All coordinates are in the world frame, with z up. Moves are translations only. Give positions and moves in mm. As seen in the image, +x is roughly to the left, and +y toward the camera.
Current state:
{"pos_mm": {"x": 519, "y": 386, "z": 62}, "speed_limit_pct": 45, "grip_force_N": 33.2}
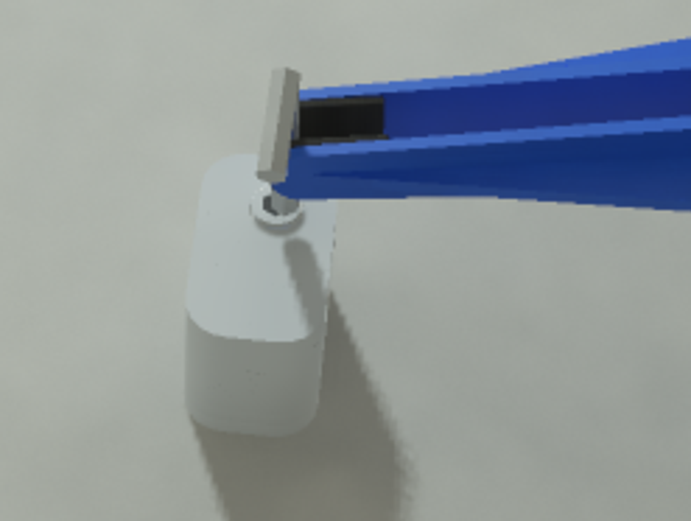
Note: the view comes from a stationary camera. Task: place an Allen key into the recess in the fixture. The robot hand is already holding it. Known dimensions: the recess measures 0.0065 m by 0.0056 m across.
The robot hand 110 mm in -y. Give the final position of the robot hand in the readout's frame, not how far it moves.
{"x": 519, "y": 276, "z": 62}
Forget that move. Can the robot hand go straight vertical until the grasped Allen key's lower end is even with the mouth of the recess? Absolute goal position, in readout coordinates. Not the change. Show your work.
Now at {"x": 519, "y": 386, "z": 62}
Move by {"x": 0, "y": 0, "z": -3}
x: 519 + 0 = 519
y: 386 + 0 = 386
z: 62 - 3 = 59
Answer: {"x": 519, "y": 386, "z": 59}
